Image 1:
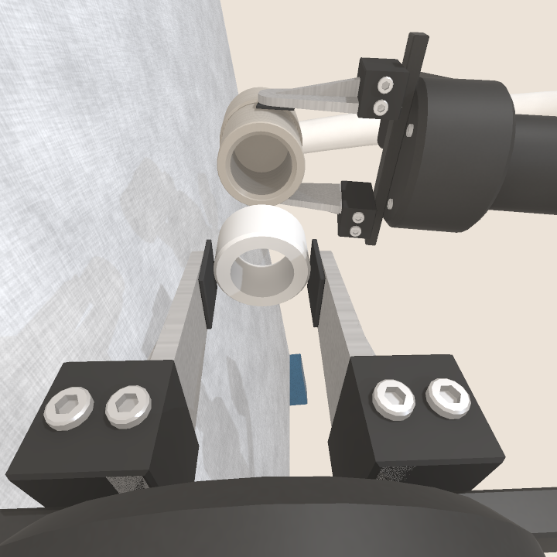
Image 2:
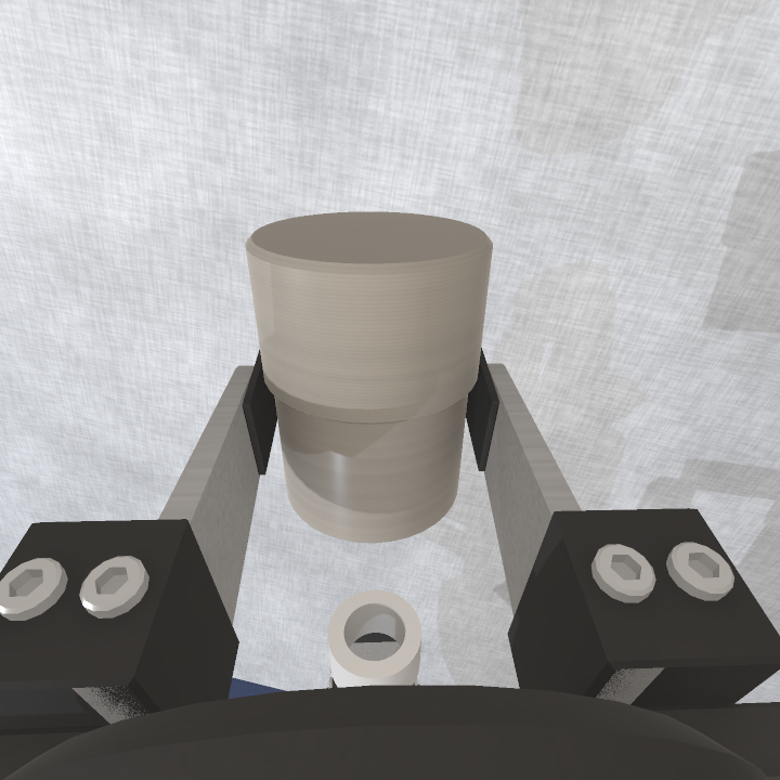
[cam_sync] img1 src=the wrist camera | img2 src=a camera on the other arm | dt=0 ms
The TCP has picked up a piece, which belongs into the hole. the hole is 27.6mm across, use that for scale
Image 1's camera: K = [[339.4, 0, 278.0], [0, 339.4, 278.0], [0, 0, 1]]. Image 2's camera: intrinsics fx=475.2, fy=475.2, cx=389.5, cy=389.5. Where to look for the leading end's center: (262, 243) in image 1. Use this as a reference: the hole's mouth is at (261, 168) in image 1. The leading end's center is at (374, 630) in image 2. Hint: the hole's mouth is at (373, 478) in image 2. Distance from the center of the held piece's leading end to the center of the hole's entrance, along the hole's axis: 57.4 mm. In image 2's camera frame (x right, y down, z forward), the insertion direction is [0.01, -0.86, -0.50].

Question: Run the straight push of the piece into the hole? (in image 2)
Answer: Yes. It's lined up and straight, so slide it straight in.
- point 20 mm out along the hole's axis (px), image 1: (261, 189)
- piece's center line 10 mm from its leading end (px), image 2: (375, 650)
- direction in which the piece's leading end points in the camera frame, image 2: [0.01, -0.86, -0.50]
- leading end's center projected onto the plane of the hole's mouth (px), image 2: (373, 478)
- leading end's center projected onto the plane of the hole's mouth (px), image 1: (261, 168)
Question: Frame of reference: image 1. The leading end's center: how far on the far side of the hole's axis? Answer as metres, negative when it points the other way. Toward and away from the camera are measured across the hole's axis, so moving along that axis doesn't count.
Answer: 0.0000
